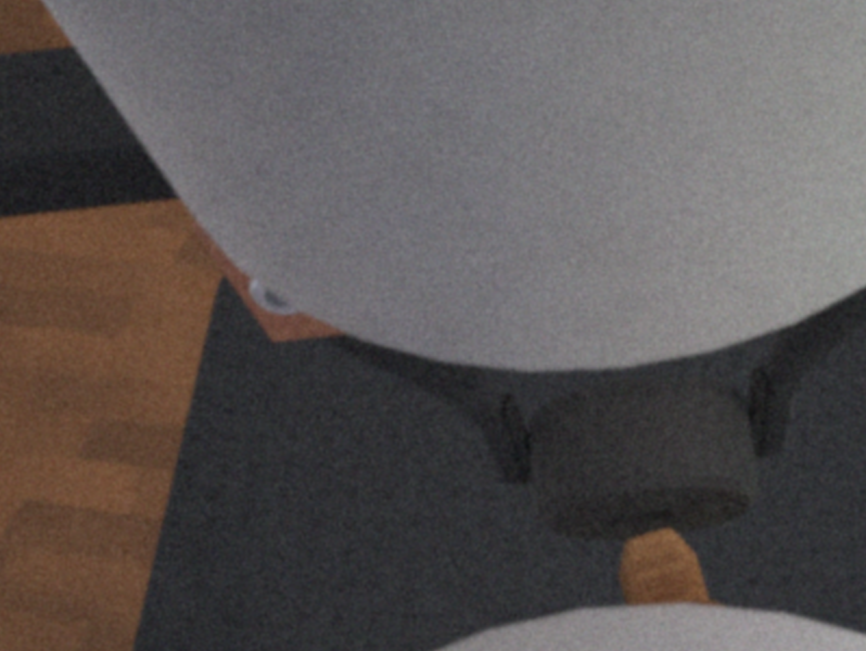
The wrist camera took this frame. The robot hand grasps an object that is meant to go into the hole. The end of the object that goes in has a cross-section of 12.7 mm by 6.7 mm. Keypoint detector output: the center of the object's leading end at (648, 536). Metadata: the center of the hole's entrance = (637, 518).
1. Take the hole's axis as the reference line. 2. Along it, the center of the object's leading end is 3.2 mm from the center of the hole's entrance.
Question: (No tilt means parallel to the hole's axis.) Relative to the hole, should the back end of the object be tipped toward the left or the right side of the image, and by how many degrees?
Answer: Toward the left side, 9 degrees
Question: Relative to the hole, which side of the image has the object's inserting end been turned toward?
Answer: Left
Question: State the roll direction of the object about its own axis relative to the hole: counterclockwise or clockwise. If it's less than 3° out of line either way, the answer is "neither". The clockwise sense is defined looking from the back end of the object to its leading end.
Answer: counterclockwise
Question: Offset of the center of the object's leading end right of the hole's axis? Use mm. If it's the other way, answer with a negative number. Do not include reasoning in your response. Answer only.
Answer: 2
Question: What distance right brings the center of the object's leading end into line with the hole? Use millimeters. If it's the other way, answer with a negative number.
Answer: -2
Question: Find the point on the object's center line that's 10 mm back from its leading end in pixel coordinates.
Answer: (665, 596)
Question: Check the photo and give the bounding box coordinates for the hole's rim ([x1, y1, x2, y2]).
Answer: [596, 510, 677, 526]
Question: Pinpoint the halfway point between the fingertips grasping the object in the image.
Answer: (683, 637)
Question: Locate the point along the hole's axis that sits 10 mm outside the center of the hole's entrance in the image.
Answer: (643, 579)
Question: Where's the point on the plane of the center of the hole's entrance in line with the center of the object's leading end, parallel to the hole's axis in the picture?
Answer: (646, 516)
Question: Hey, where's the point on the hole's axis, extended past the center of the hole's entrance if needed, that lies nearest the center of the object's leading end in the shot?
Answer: (639, 538)
